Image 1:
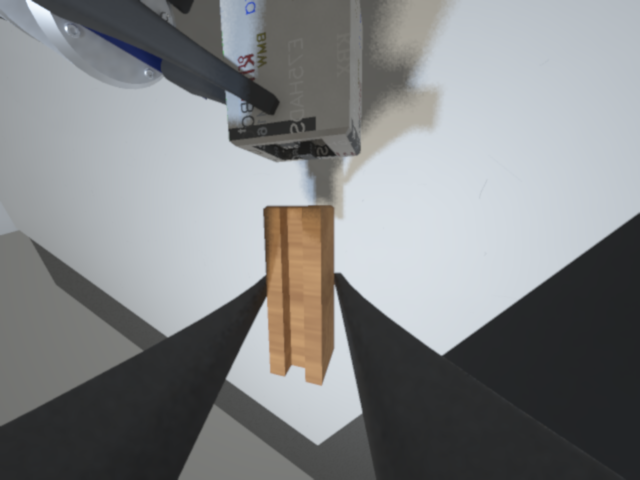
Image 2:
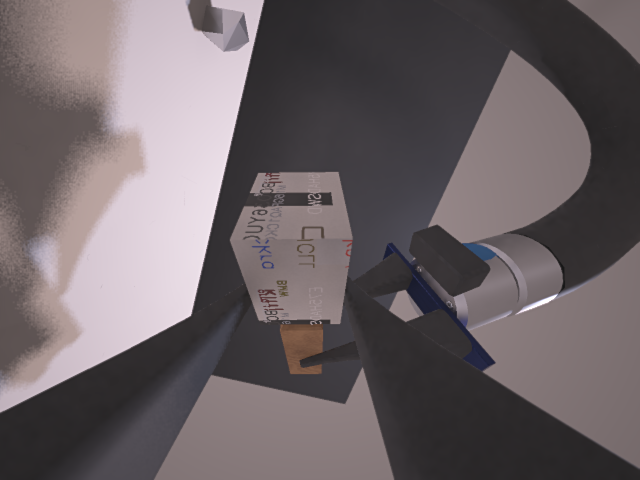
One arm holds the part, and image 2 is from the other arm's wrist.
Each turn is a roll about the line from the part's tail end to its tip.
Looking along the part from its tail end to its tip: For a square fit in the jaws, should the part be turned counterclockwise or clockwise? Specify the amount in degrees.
clockwise, 16.9 deg
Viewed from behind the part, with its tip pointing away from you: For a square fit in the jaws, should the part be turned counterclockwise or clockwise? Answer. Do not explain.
clockwise
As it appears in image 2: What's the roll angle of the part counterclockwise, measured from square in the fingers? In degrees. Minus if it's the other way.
-16.9
